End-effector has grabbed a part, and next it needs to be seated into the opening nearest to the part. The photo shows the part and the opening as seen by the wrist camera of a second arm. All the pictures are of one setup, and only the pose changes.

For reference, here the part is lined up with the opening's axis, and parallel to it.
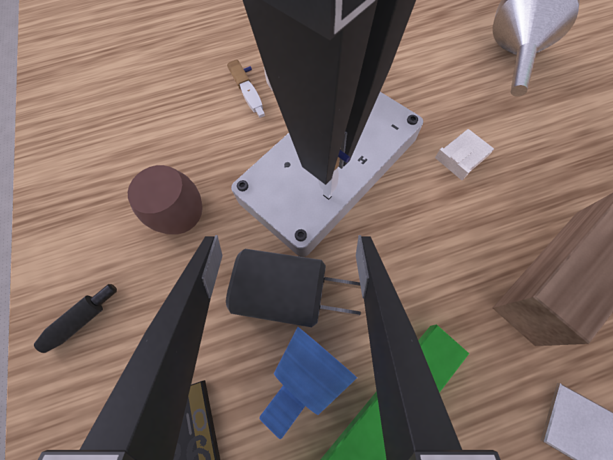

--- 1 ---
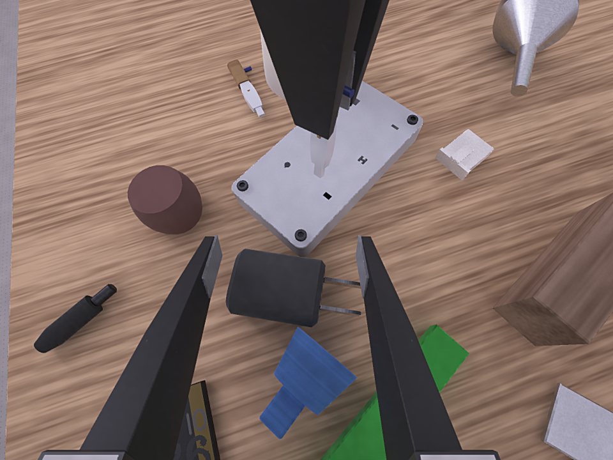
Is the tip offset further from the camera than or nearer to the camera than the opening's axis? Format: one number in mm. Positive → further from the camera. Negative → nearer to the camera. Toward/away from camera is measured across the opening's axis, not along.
-4.9
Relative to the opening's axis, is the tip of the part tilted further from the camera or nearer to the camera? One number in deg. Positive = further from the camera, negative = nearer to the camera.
-15
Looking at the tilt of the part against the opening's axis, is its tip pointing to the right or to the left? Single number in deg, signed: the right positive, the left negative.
-5

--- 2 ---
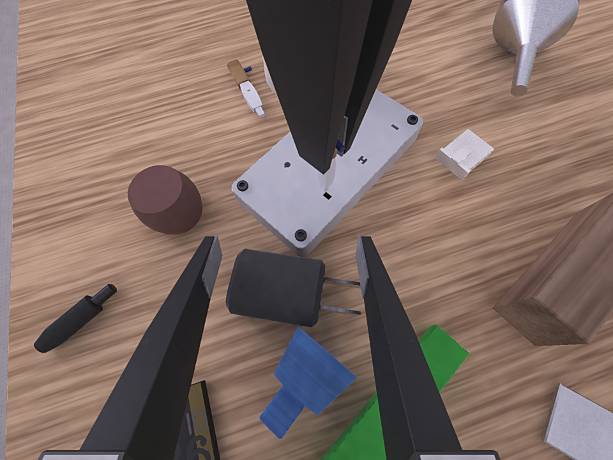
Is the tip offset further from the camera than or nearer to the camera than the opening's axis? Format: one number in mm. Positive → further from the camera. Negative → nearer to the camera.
+0.6
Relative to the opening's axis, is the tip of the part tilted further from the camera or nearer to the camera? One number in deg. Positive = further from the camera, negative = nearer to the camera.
-2
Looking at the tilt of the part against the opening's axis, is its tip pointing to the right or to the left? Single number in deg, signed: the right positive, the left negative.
-1

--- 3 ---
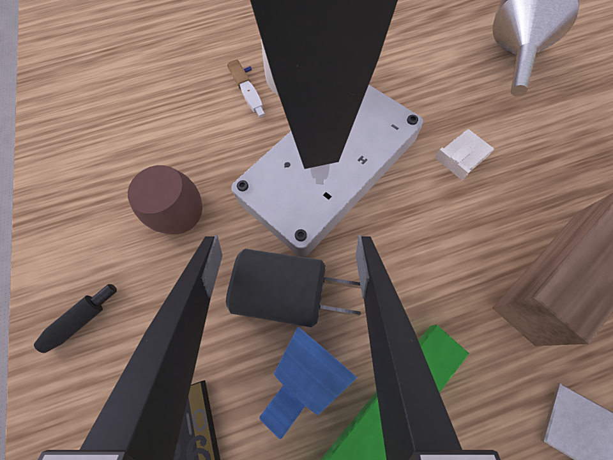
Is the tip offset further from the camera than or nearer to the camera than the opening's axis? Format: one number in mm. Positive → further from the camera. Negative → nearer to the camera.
+0.1
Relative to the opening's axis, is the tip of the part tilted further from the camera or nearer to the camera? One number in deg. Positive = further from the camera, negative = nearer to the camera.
-1
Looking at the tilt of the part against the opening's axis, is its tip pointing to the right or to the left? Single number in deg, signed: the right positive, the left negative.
-1

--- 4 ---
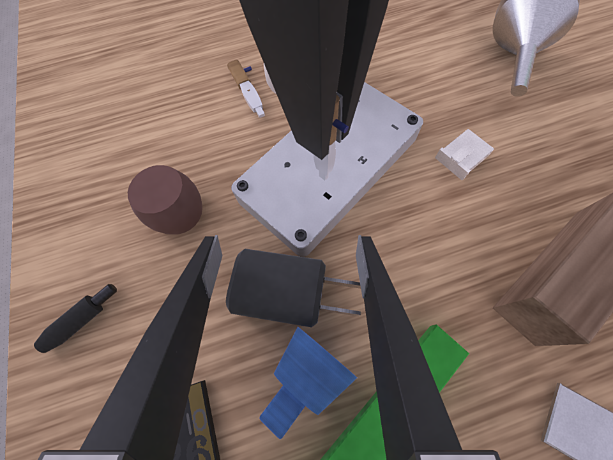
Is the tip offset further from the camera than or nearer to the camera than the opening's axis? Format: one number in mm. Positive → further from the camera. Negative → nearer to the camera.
+2.3
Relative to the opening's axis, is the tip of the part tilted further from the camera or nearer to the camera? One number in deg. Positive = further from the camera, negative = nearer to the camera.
-1
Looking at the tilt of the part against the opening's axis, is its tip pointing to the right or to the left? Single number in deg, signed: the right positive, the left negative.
0

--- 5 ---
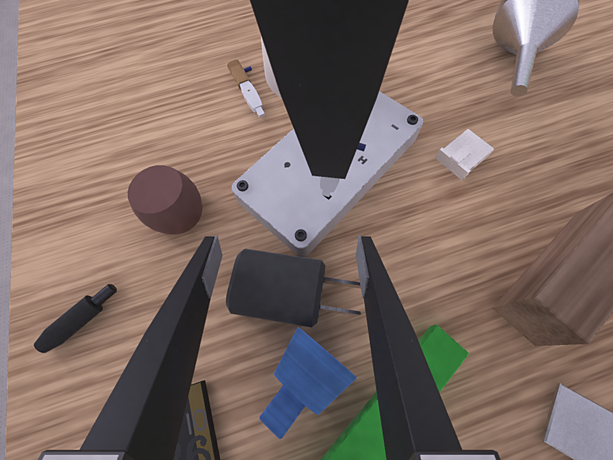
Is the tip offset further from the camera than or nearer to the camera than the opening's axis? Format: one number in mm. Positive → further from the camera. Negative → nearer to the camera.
-1.9
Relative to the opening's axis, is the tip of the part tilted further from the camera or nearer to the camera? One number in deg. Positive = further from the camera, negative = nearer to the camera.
-2
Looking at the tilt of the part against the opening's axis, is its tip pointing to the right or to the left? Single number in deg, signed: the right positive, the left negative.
-7

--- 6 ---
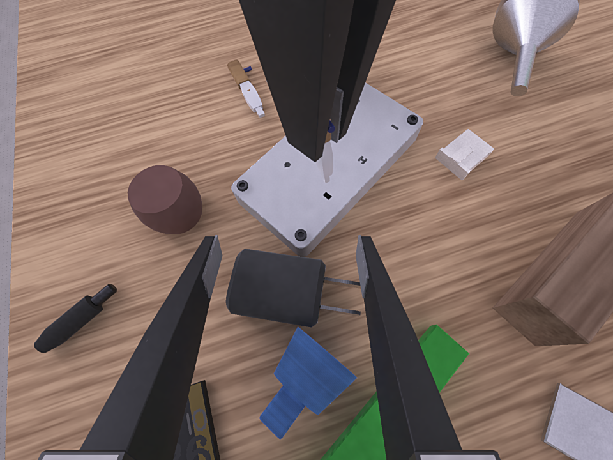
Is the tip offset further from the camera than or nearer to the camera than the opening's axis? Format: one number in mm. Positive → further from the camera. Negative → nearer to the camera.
-2.7
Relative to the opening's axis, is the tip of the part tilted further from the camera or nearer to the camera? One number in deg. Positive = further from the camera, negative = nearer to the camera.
-3
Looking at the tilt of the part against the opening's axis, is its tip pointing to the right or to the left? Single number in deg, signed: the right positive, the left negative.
+4

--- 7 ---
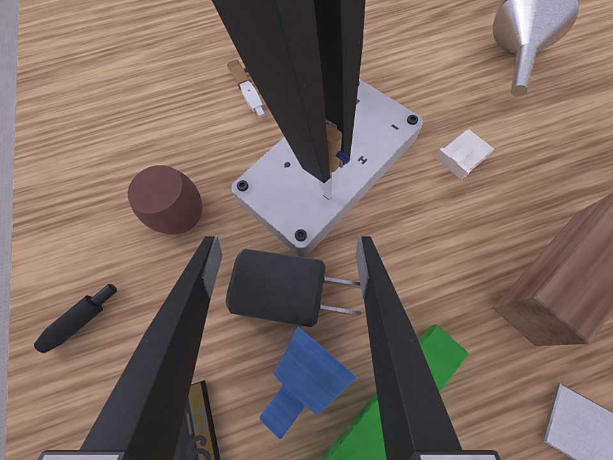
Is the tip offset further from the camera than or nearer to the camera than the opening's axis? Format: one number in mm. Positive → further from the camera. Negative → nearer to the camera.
0.0
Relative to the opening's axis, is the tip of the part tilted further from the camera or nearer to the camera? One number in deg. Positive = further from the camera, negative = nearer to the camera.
0
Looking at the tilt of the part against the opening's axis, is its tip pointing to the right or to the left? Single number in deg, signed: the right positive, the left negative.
0
